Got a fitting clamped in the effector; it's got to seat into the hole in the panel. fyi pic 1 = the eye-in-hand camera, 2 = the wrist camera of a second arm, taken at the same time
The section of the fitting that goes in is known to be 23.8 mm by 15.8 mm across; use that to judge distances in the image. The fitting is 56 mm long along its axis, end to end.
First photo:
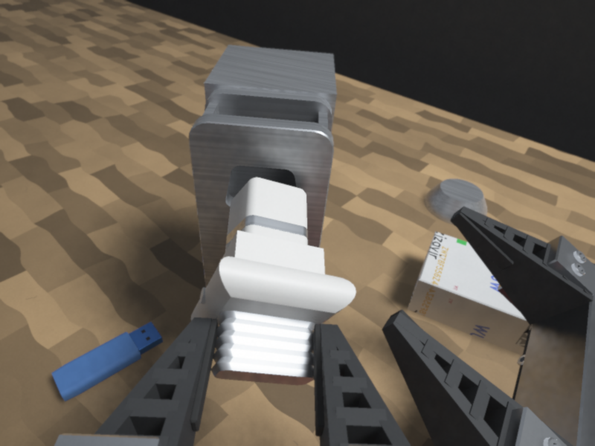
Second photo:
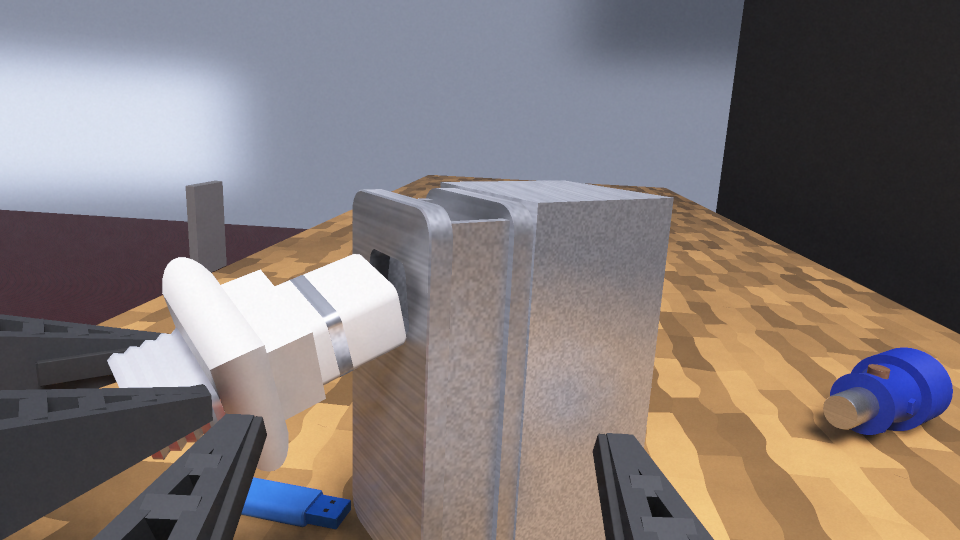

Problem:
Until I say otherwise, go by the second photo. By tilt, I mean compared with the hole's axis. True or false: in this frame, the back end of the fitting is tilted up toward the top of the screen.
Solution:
False

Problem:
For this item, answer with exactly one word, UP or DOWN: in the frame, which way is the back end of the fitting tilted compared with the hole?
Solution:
DOWN

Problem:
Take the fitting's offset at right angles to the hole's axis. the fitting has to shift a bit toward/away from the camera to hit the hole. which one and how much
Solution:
away, 3.2 mm

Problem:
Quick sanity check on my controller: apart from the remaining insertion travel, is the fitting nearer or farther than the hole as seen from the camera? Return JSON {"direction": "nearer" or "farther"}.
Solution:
{"direction": "nearer"}

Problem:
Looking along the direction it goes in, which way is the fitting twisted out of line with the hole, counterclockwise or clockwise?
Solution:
It's twisted 19° clockwise out of line.

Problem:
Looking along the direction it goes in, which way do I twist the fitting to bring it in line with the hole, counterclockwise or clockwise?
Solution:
Twist it 19° counterclockwise.

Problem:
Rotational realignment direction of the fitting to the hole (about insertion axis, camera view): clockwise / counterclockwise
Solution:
counterclockwise

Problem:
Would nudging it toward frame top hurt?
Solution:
No

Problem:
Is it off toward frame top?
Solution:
No

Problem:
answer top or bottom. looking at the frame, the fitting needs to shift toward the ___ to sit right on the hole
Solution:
top
